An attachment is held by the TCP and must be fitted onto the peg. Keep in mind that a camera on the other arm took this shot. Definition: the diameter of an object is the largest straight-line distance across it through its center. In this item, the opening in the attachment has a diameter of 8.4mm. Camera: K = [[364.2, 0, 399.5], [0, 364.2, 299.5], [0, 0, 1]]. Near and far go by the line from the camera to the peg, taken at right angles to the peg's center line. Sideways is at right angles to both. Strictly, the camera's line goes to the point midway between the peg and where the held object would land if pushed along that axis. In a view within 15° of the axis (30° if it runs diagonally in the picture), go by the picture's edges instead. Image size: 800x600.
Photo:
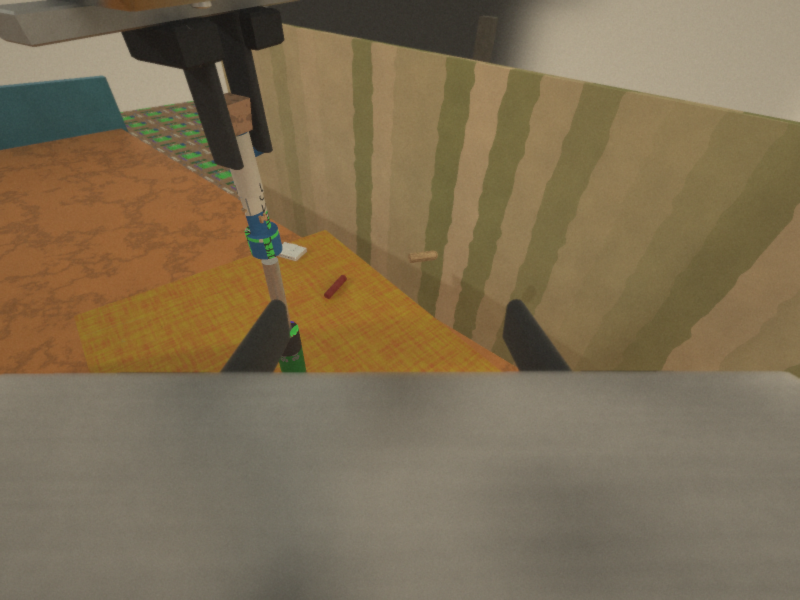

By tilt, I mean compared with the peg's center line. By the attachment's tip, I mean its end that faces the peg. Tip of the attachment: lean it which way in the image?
Left
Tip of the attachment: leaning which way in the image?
Right
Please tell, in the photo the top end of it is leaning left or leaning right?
left
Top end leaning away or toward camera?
toward
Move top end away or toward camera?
away
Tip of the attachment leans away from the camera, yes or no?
Yes
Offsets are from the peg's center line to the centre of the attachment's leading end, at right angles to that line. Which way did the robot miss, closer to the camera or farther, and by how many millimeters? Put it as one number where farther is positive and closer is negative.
-4.1 mm
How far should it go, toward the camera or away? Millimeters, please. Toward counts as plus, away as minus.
-4.1 mm
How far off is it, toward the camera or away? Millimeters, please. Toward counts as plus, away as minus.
+4.1 mm
